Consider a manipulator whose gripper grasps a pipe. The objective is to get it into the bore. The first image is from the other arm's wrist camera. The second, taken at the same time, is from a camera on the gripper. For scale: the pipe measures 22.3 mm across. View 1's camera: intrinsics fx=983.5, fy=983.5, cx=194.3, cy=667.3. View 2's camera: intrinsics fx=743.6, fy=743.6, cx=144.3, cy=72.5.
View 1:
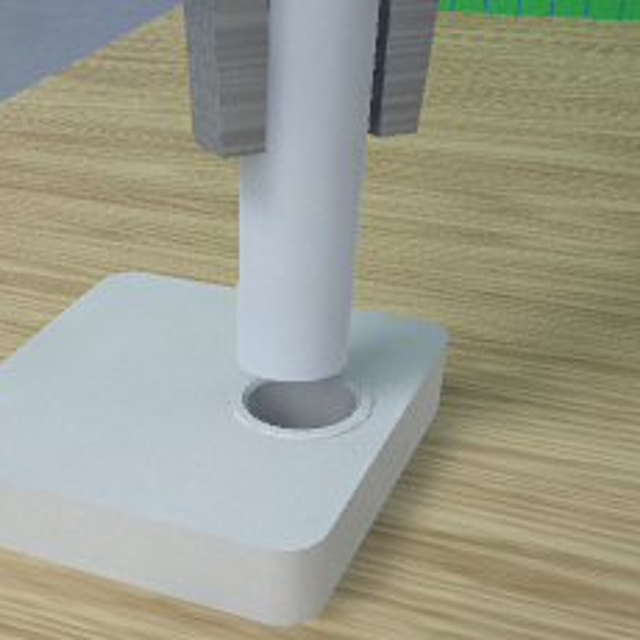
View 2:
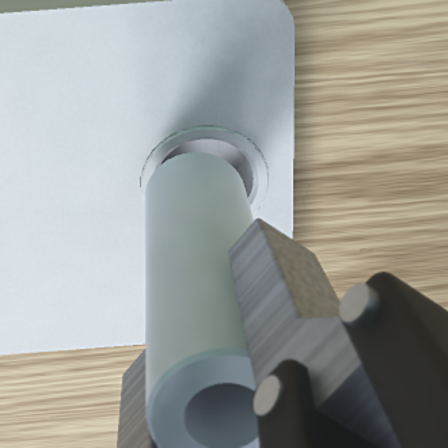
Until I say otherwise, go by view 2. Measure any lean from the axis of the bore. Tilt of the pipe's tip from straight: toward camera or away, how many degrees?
Away, 5°
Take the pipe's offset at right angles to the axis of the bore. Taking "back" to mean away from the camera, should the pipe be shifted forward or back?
back
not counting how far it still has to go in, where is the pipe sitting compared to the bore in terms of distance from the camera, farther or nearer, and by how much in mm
nearer, 1.7 mm
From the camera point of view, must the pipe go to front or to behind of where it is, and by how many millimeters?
To behind, 1.7 mm
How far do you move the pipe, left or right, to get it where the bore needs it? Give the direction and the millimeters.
2.7 mm right
